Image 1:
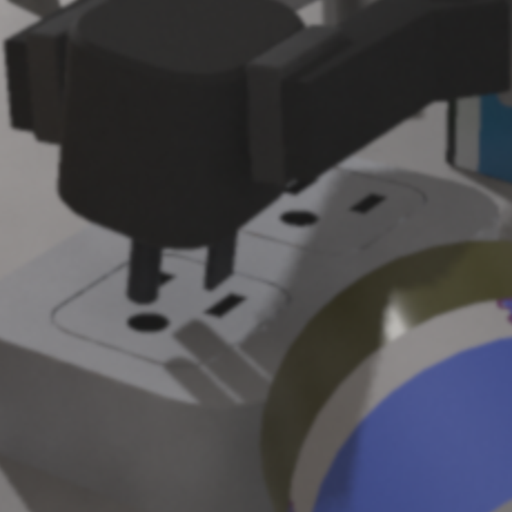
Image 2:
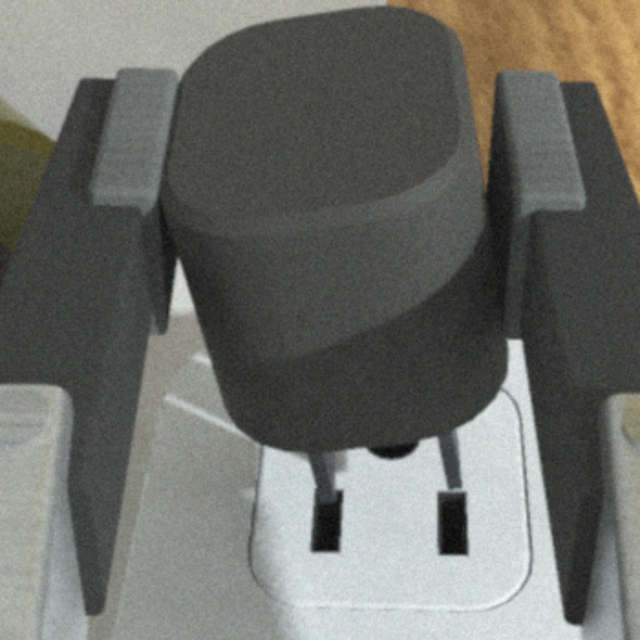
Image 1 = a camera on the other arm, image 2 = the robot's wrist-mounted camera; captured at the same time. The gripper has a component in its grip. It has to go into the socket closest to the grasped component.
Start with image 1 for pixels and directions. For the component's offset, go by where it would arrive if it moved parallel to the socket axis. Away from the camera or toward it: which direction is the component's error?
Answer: Toward the camera.
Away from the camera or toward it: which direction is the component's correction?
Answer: Away from the camera.
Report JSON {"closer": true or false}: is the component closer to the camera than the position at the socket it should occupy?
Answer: {"closer": true}
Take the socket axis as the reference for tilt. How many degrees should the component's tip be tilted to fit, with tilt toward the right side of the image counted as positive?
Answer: 5.9°
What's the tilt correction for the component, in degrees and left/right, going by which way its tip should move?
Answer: 5.9° right
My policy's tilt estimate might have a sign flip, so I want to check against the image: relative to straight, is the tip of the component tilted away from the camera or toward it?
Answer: The tip is tilted away from the camera.
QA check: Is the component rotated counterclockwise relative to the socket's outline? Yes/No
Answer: Yes
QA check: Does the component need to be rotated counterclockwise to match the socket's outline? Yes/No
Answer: No
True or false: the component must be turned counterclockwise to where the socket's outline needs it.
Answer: False
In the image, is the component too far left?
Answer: Yes
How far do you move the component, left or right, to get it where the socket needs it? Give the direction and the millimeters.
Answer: 1.1 mm right
